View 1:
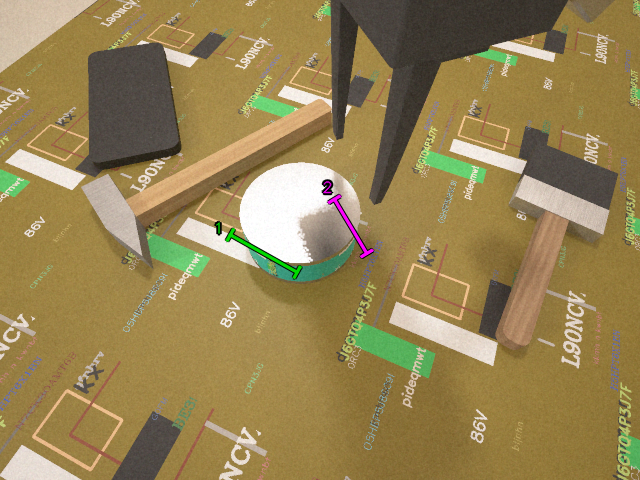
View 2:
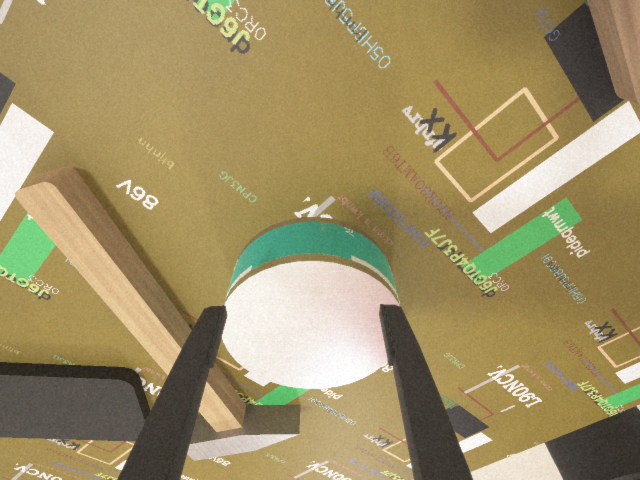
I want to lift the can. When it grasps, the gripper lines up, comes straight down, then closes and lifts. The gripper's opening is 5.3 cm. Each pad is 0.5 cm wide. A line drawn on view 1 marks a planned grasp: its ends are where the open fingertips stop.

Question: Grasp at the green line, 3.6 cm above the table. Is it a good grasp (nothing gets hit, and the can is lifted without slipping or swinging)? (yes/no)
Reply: no
